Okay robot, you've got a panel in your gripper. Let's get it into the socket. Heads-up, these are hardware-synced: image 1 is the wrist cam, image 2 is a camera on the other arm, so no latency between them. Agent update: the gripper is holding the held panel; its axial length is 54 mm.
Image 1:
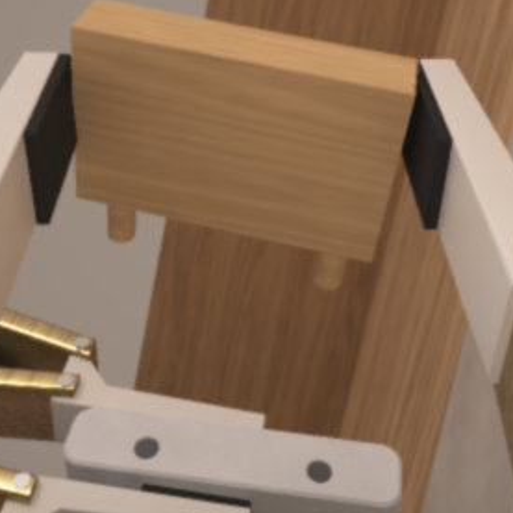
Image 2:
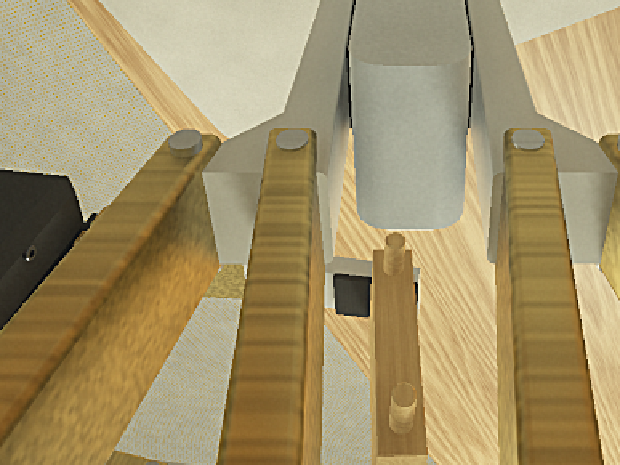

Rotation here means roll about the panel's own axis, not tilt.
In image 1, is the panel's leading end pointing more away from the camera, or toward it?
away
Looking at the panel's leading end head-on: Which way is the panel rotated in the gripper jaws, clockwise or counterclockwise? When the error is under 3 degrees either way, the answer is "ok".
counterclockwise
